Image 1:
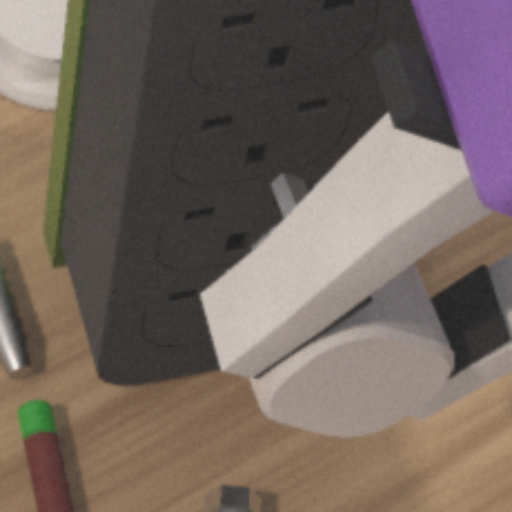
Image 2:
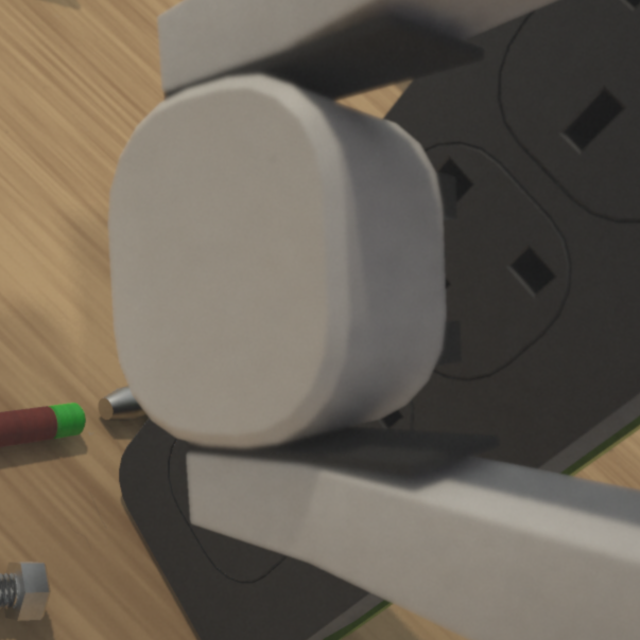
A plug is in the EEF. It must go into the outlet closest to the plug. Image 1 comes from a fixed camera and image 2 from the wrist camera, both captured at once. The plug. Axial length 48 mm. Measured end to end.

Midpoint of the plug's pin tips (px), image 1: (291, 216)
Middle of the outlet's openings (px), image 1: (260, 138)
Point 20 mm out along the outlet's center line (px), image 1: (284, 213)
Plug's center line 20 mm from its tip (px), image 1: (319, 287)
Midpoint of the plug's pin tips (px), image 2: (391, 275)
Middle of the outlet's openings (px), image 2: (453, 262)
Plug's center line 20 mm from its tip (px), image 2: (328, 272)
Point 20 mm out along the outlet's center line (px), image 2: (392, 266)
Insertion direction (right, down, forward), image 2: [0.70, -0.12, 0.71]
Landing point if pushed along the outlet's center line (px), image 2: (455, 271)
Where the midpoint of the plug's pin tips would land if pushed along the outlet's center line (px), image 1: (266, 138)
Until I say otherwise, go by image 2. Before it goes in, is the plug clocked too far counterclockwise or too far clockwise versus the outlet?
clockwise
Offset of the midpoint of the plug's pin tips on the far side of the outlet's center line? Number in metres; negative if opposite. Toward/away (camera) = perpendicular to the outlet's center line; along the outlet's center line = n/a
-0.0004
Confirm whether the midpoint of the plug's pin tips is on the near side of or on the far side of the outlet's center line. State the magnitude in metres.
0.0004 m to the near side
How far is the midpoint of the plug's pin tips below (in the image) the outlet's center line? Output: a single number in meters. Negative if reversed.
+0.0015
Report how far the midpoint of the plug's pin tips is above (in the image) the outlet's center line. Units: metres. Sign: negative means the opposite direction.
-0.0015
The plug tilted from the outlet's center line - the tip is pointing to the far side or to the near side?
Far side
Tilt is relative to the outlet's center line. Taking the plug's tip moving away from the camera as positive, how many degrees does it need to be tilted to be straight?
-6.2°
